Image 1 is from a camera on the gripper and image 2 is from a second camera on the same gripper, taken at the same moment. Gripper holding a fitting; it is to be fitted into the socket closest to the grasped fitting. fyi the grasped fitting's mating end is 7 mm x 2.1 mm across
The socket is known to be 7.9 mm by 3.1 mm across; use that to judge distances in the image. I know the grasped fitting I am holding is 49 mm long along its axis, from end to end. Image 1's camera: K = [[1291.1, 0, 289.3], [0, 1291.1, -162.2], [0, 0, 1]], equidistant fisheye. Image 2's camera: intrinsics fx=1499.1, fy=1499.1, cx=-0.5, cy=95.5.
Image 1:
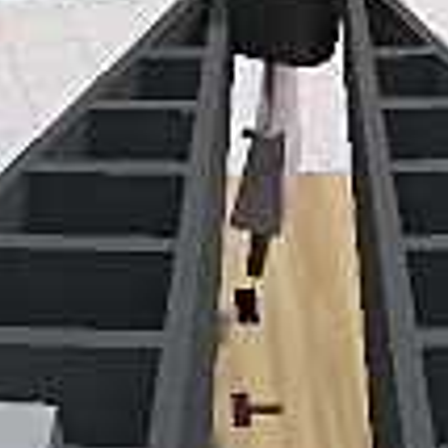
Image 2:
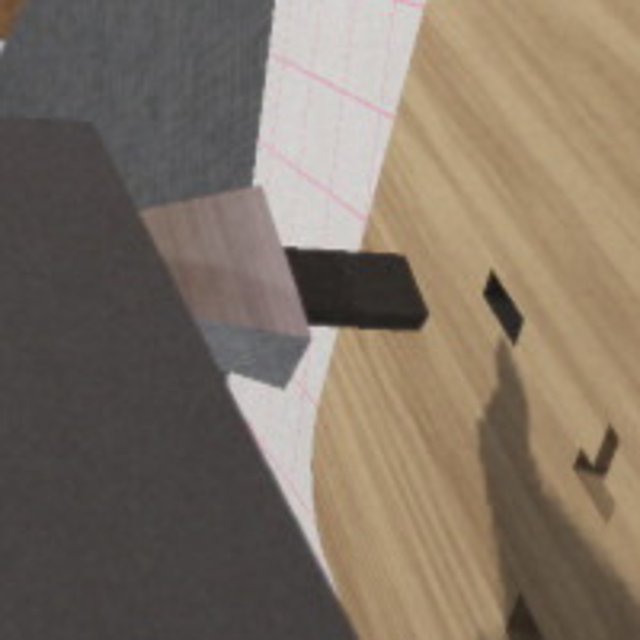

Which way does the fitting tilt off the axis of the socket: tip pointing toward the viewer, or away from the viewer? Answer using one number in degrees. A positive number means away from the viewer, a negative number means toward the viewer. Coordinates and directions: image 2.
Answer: 6
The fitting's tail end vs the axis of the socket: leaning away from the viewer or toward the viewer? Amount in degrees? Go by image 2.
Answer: toward, 6°
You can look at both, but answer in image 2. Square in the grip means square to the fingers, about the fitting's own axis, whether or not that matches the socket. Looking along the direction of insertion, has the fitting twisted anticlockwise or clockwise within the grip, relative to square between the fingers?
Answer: clockwise
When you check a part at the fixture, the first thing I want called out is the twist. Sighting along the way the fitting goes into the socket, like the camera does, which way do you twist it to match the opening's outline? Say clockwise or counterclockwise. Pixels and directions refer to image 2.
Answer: counterclockwise
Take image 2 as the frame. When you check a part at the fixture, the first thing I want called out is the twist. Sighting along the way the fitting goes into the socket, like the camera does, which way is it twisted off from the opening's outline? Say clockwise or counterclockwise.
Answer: clockwise
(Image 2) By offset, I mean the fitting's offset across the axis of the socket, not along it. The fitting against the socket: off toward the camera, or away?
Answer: toward the camera
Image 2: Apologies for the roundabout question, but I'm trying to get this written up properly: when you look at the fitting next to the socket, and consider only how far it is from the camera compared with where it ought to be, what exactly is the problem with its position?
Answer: It's too close to the camera
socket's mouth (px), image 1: [246, 306]
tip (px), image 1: [258, 261]
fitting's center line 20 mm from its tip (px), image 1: [271, 148]
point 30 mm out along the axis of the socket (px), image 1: [250, 129]
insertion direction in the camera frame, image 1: [-0.03, 0.94, 0.35]
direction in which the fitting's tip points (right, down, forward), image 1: [-0.10, 0.90, 0.42]
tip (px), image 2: [413, 292]
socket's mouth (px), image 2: [502, 307]
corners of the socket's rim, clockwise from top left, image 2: [491, 267], [524, 319], [515, 348], [482, 295]
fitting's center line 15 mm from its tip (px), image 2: [250, 283]
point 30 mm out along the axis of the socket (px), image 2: [168, 287]
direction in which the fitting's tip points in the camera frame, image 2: [0.97, 0.08, 0.22]
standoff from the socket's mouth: 0.0088 m
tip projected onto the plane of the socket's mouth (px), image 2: [510, 298]
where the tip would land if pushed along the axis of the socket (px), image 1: [256, 309]
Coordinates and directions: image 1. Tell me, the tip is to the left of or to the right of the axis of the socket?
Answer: right
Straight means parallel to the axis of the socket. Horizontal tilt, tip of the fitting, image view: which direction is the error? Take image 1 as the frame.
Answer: Left
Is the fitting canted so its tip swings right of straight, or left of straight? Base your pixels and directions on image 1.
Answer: Left
